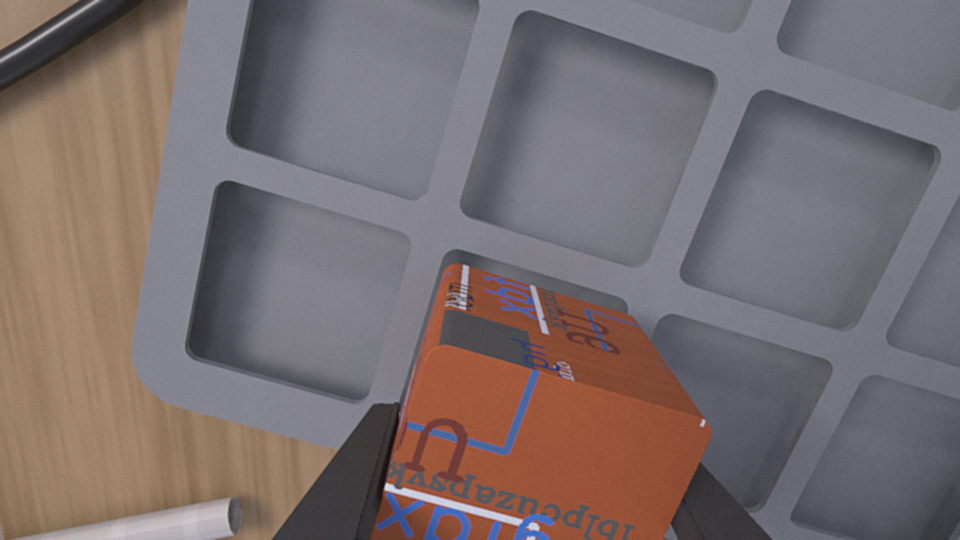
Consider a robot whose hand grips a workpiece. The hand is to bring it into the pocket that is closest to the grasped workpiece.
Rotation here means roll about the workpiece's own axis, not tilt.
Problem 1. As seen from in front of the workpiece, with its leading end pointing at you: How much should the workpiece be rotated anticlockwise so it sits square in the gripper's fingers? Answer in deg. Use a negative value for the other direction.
-14
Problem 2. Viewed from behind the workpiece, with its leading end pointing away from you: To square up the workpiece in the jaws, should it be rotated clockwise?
no
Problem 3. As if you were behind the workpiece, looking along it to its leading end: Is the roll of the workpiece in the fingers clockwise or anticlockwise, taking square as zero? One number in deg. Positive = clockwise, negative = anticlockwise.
14
